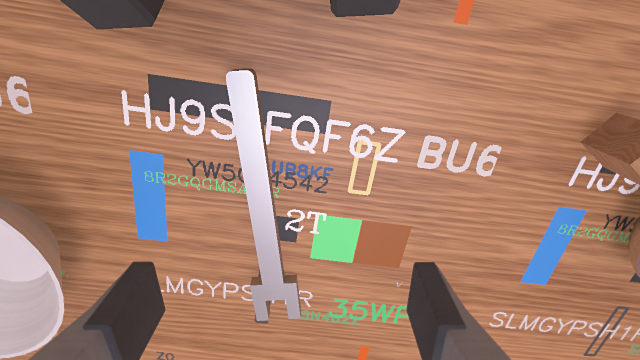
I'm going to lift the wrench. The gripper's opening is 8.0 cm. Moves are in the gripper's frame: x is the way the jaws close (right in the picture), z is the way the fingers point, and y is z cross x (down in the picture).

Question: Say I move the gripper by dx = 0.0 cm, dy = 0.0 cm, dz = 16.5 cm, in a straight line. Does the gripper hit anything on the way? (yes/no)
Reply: yes

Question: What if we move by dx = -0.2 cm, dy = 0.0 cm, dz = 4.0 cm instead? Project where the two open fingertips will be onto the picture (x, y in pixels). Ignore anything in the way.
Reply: (195, 220) and (382, 221)
